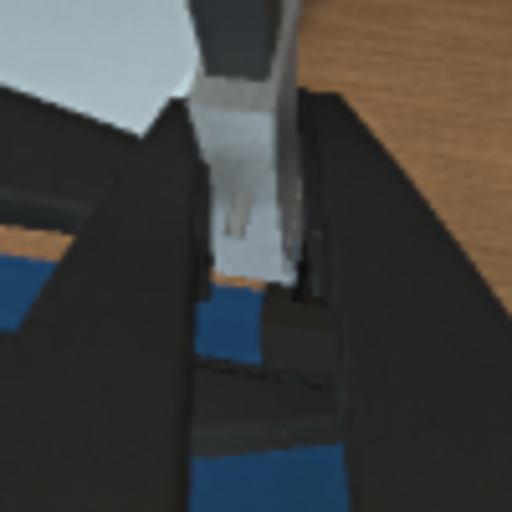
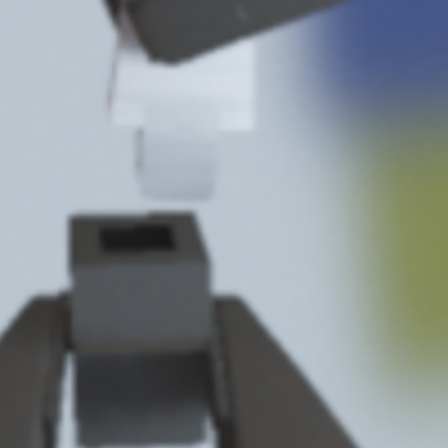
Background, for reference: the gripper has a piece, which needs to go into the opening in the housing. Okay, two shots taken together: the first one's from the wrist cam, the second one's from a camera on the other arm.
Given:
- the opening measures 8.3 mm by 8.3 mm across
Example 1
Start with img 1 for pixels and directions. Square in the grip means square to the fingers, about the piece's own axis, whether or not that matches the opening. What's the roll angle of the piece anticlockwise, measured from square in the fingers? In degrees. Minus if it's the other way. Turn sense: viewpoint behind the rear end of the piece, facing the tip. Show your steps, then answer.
Across its tip, its midline runs from [237, 250] to [294, 258]
Square in the fingers, that would run from [237, 255] to [294, 252]
So it's rolled about 12° clockwise
Final answer: -12

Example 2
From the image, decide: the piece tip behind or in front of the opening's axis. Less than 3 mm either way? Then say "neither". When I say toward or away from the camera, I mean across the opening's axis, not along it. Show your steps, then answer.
Img 1: tip at [265, 254], opening at [331, 273]
Img 2: tip at [173, 190], opening at [136, 236]
Let g be the gap along the axis, d the offset away from img 1's camera, and s the offset to the right in img 1
s ≈ -7.6 mm
In img 1 it looks 2.0 mm out along the axis: 0.52 g + 0.85 d + 0.04 s = 2.0
In img 2 it looks 4.9 mm out along the axis: 0.92 g - 0.09 d + 0.37 s = 4.9
Solving: g = 8.2 mm, d = -2.3 mm
Final answer: neither

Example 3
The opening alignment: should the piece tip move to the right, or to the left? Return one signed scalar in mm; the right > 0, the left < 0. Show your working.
Tip at [265, 254], opening at [331, 273]
Gap along the axis ≈ 8.2 mm
Pushed straight in, it lands at [268, 291]
Its miss has a component of 64.3 px to the left
Scale that way ≈ 8.46 px/mm
Offset = 64.3 / 8.46 = 7.6 mm
Final answer: 7.6

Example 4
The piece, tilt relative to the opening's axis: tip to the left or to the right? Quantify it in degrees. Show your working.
Tip at [265, 254]
30 mm back along its center line: [250, 100]
If it were straight, that would be at [256, 87]
The difference has a component of 5.8 px to the left
At about 10.29 px/mm, that's 5.8 / 10.29 = 0.6 mm
Its rear end leans asin(0.6 / 30) = 1° that way, so its tip points to the right
Final answer: Right, 1°

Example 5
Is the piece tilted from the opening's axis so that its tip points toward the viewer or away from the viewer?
Away

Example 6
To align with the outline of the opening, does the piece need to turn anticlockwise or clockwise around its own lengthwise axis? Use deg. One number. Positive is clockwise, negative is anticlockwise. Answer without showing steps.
-2

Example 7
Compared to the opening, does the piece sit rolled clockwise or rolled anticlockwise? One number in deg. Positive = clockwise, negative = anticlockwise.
2

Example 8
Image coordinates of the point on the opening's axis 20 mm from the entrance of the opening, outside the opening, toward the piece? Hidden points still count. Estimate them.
[332, 175]

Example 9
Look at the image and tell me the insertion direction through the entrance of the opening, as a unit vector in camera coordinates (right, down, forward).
[0.04, 0.70, 0.71]

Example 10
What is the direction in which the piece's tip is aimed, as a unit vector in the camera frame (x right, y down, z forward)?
[0.05, 0.66, 0.75]

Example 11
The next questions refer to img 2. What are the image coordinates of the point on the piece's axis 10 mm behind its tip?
[179, 99]

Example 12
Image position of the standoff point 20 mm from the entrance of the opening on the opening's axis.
[135, 65]

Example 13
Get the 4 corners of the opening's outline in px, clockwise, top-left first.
[97, 224], [168, 222], [176, 250], [101, 252]

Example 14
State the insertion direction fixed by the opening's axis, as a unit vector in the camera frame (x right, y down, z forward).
[0.00, 0.94, 0.34]

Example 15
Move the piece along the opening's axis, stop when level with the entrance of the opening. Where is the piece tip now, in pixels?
[172, 261]
